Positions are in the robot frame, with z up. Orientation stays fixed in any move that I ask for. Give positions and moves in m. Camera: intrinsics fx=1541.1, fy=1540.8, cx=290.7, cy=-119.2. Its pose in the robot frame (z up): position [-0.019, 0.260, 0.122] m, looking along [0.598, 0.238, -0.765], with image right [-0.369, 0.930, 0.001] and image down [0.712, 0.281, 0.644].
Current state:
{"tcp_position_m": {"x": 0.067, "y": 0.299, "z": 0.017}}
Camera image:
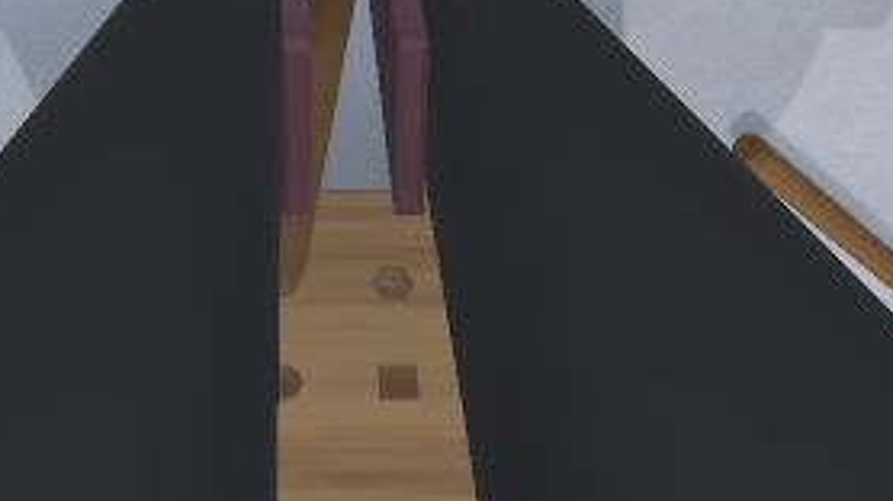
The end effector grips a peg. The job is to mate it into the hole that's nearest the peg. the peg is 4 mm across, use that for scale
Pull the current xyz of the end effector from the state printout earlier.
{"x": 0.067, "y": 0.299, "z": 0.017}
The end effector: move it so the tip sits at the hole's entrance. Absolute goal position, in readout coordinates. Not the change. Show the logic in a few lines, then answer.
Now at {"x": 0.067, "y": 0.299, "z": 0.017}
Move by {"x": 0.023, "y": 0.009, "z": -0.003}
x: 0.067 + 0.023 = 0.090
y: 0.299 + 0.009 = 0.308
z: 0.017 - 0.003 = 0.014
=> {"x": 0.090, "y": 0.308, "z": 0.014}
